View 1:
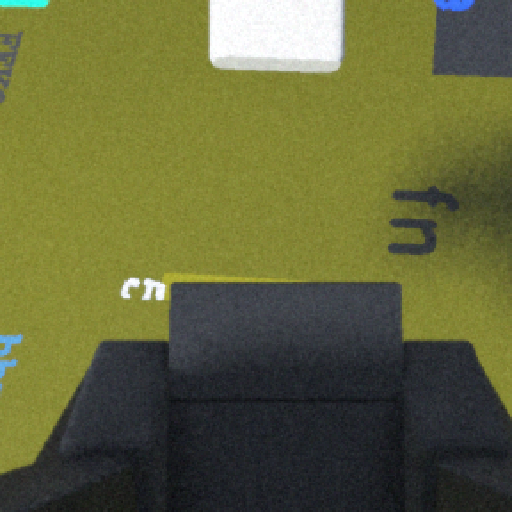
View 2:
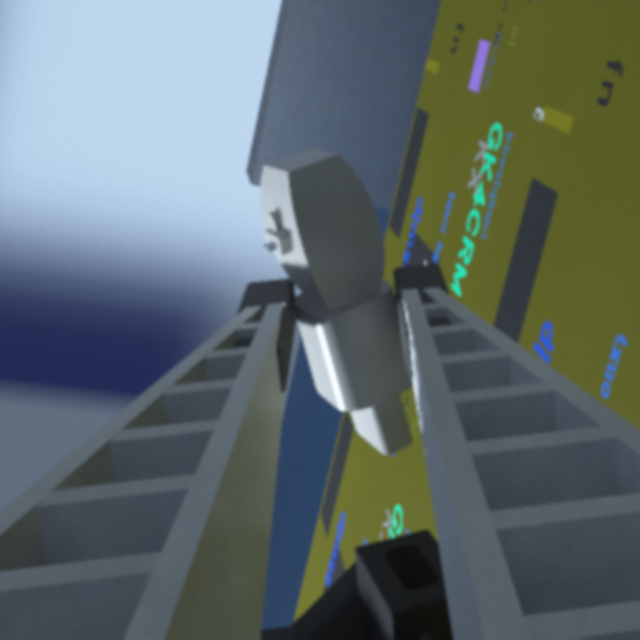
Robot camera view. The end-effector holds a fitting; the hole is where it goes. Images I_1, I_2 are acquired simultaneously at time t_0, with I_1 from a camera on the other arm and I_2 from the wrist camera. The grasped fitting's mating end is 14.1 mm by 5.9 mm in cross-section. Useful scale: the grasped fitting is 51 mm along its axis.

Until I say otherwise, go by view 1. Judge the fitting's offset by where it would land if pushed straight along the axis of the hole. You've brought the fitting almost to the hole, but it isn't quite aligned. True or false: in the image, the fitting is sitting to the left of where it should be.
True

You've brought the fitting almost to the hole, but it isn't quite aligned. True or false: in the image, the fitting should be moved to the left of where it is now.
False

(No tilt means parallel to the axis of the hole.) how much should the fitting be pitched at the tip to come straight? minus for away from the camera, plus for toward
+12°

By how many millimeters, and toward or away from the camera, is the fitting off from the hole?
3 mm toward the camera.

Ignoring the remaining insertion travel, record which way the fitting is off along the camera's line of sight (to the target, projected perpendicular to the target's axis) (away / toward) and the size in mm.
Toward, 3 mm

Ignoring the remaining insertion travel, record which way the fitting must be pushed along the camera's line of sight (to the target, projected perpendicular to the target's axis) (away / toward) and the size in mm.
Away, 3 mm
